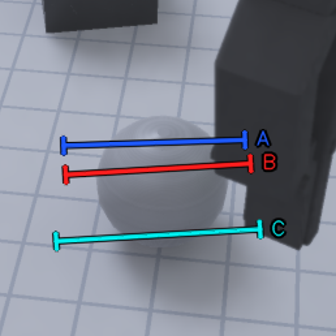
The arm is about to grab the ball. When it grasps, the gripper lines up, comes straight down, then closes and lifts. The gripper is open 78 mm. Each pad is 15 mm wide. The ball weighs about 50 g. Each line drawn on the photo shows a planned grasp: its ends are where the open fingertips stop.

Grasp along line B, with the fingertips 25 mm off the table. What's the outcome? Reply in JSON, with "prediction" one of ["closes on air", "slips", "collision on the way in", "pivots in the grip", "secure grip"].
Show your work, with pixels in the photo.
Open fingertips: [65, 174] and [250, 163]
Way in: clear.
The fingers overlap it by 29 mm from their tips.
Width at the pads: 53 mm
Once gripped, the pads press on it head-on.
Weight: about 50 g
Center of mass: [161, 181], 10 mm horizontally from the middle of where it's gripped
The pads can hold that.
Answer: {"prediction": "secure grip"}
